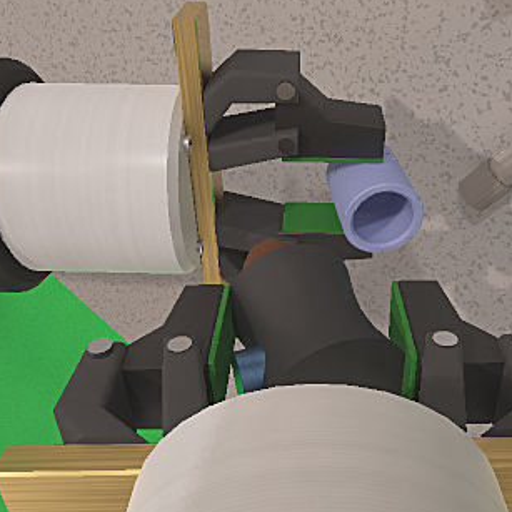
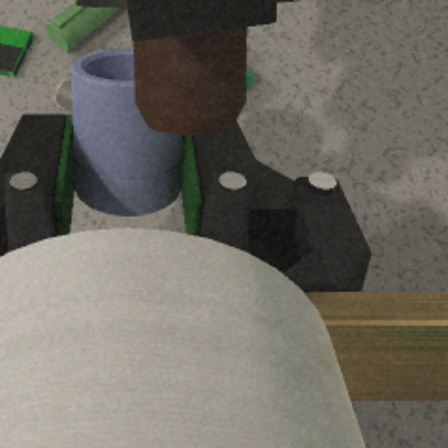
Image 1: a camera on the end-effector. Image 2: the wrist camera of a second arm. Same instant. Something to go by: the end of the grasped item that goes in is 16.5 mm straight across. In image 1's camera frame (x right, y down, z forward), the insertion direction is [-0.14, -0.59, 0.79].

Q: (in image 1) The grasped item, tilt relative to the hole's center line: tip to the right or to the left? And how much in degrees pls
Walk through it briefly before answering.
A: Tip at (269, 259)
30 mm back along its center line: (305, 330)
If it were straight, that would be at (281, 337)
The difference has a component of 24.6 px to the right
At about 4.33 px/mm, that's 24.6 / 4.33 = 5.7 mm
Its back end leans asin(5.7 / 30) = 11° that way, so its tip points to the left
Final answer: 11° left

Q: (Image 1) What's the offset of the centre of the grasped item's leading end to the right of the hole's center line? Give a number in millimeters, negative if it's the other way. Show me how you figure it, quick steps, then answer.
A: Tip at (269, 259), hole at (383, 220)
Gap along the axis ≈ 1.4 mm
Pushed straight in, it lands at (269, 256)
Its miss has a component of 120.3 px to the left
Scale that way ≈ 3.68 px/mm
Offset = 120.3 / 3.68 = 32.7 mm
Final answer: -32.7

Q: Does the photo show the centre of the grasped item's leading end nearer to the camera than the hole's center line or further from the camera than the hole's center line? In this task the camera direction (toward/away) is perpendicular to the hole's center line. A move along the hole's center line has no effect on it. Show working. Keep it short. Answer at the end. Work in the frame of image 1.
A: Image 1: tip at (269, 259), hole at (383, 220)
Image 2: tip at (190, 123), hole at (128, 64)
Let g be the gap along the axis, d the offset away from image 1's camera, and s the offset to the right in image 1
s ≈ -32.7 mm
In image 1 it looks -3.2 mm out along the axis: 0.6 g + 0.79 d + 0.14 s = -3.2
In image 2 it looks -8.8 mm out along the axis: 0.95 g + 0.09 d + 0.31 s = -8.8
Solving: g = 1.3 mm, d = 0.7 mm
Final answer: Further

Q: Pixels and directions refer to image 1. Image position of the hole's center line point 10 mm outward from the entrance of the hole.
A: (393, 241)

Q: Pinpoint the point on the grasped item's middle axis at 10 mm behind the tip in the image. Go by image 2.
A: (189, 56)

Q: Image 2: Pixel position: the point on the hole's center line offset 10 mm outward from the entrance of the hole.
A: (128, 14)

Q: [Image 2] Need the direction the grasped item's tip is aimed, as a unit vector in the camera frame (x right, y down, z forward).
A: [0.03, 0.98, 0.20]

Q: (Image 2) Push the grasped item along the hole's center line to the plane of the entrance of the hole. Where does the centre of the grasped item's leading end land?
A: (190, 131)

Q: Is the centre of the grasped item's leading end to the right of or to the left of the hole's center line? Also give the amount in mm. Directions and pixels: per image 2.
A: 10.8 mm right

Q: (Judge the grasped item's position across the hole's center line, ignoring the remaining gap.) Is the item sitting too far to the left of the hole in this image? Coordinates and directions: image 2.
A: No
